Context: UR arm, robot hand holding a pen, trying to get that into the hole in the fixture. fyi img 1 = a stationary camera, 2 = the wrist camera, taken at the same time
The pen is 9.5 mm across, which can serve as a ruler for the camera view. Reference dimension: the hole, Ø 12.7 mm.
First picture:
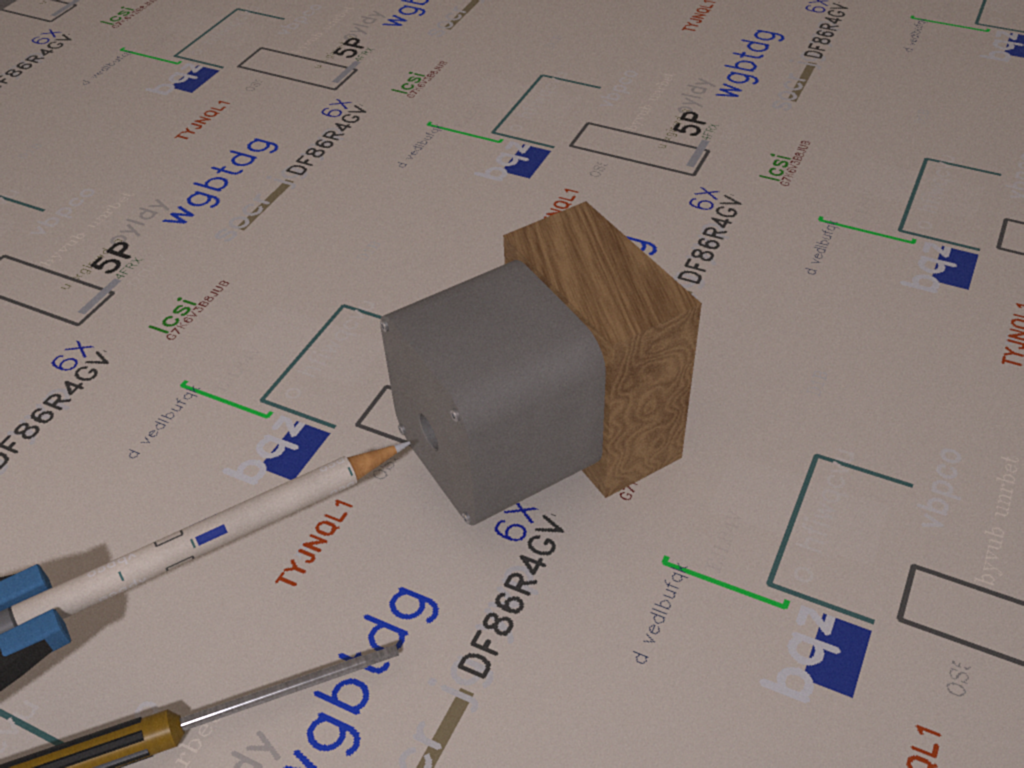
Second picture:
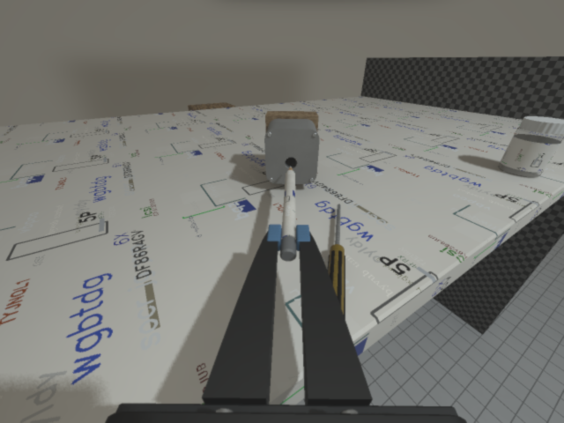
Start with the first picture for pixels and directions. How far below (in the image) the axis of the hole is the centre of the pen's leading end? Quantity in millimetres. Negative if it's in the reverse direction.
0.5

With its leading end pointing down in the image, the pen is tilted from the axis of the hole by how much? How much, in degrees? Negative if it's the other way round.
1

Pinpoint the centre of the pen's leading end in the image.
[409, 442]

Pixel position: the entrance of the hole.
[428, 432]

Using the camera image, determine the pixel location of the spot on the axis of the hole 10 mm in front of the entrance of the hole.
[400, 445]

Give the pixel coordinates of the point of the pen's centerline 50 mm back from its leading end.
[264, 509]

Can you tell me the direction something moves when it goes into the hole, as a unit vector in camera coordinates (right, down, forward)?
[0.85, -0.40, 0.33]

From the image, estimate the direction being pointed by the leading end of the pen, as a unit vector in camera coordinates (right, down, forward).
[0.86, -0.39, 0.33]

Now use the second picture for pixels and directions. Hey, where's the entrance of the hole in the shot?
[290, 163]

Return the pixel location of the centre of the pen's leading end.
[290, 166]

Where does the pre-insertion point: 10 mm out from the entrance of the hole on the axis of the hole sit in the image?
[290, 166]

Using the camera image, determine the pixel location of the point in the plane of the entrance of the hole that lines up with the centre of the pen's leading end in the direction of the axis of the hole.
[290, 164]

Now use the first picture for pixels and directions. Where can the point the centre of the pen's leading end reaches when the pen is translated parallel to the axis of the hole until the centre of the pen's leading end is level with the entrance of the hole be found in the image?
[428, 434]

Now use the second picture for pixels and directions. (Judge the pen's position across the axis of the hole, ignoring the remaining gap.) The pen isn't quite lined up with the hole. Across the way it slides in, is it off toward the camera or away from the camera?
away
